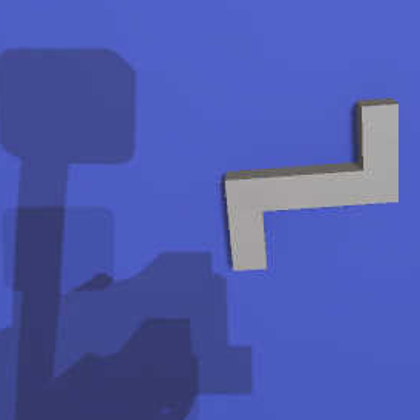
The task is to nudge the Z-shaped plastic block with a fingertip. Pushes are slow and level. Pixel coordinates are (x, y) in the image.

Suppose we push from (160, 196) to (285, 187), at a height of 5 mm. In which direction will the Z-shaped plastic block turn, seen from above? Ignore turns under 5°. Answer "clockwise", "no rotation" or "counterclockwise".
no rotation
